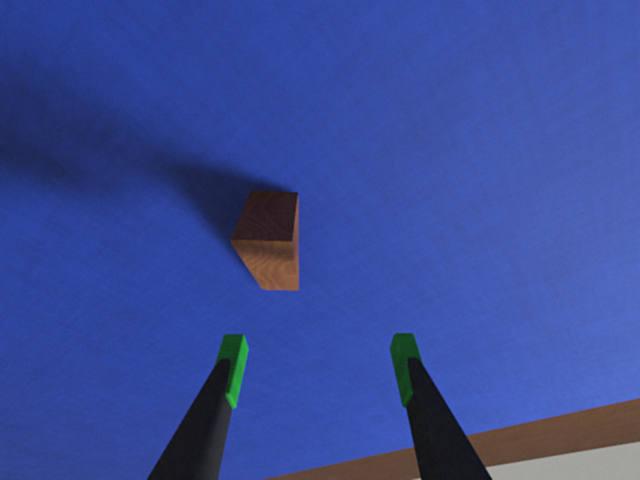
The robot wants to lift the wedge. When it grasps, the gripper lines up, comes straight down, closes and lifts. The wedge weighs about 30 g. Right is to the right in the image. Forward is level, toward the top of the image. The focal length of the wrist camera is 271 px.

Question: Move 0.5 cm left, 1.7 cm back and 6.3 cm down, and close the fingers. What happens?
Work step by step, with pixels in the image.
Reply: Open fingertips: [263, 267] and [357, 267]
Their height above the table: 1.0 cm
Way in: a finger hits the wedge at [256, 273].
Answer: A finger hits the wedge on the way in.

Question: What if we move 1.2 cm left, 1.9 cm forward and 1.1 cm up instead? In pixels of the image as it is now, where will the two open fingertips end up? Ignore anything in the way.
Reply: [196, 339] and [371, 338]

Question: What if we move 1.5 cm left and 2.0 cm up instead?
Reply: [193, 391] and [360, 390]

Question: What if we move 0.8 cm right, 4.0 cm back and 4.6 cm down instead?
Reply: [284, 311] and [378, 310]

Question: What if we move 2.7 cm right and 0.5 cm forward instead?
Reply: [309, 334] and [457, 333]

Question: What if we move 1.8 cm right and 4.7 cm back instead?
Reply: [295, 391] and [410, 390]

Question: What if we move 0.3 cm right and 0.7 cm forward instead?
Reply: [251, 332] and [401, 331]

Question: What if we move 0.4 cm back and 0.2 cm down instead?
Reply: [249, 343] and [388, 342]

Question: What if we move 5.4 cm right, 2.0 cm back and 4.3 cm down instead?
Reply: [358, 294] and [460, 293]
